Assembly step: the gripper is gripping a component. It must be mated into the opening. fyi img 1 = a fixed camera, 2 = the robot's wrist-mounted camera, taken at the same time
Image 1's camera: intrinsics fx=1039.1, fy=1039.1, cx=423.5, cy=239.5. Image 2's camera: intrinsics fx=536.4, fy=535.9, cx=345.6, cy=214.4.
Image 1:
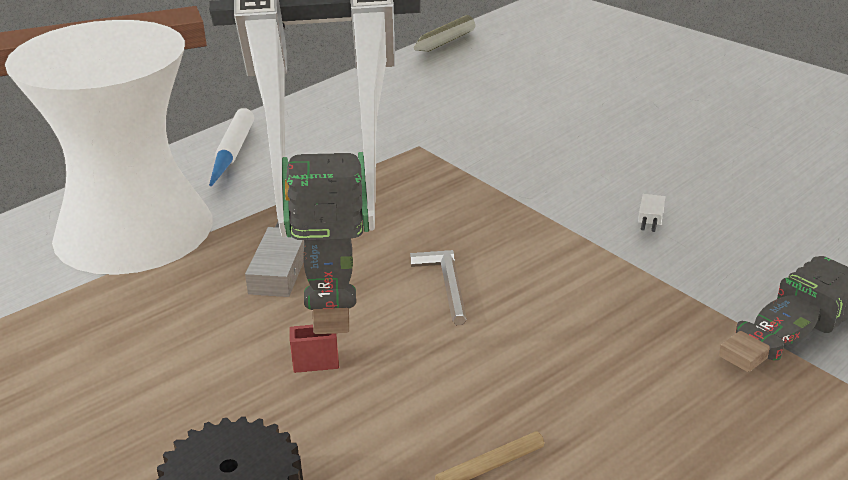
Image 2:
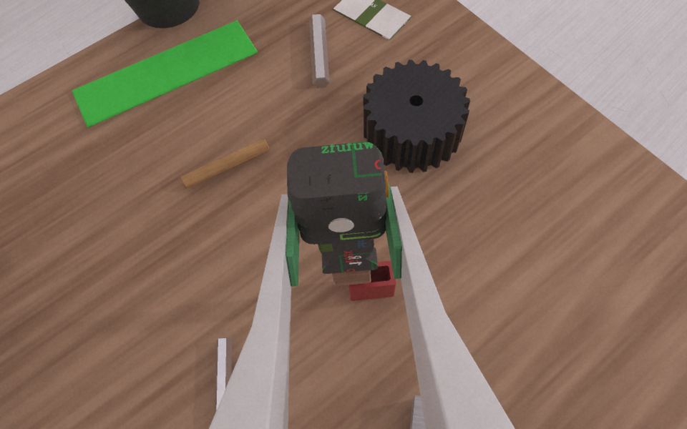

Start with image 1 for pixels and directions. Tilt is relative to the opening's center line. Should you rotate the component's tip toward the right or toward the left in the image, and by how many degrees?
Toward the right, 1.8°
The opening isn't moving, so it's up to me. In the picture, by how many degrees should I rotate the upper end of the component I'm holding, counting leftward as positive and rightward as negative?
1.8°
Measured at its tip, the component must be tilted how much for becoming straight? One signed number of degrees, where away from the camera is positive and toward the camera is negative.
-3.1°
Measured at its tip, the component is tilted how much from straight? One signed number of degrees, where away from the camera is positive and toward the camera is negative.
+3.1°
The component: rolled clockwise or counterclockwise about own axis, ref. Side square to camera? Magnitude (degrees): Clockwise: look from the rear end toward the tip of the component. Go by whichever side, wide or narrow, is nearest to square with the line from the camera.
1.1° clockwise
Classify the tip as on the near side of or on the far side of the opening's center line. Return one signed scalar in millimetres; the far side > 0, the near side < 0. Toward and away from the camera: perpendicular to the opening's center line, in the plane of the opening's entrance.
0.3
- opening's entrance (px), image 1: (312, 332)
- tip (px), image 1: (331, 328)
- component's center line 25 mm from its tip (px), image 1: (329, 279)
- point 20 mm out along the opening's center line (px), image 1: (308, 291)
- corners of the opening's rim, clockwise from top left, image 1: (294, 329), (331, 325), (331, 335), (294, 338)
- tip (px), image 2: (352, 277)
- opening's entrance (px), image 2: (371, 274)
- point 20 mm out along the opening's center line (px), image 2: (371, 256)
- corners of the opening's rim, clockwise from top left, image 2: (351, 269), (388, 265), (390, 280), (353, 284)
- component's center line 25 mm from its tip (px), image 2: (347, 251)
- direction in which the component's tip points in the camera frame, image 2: [0.07, 0.48, 0.87]
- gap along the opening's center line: 0.5 mm
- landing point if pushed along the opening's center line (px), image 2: (352, 278)
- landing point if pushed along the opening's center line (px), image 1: (331, 329)
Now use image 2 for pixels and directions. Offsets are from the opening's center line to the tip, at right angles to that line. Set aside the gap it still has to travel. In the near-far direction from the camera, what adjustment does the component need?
Move it farther from the camera.
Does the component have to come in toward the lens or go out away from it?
out
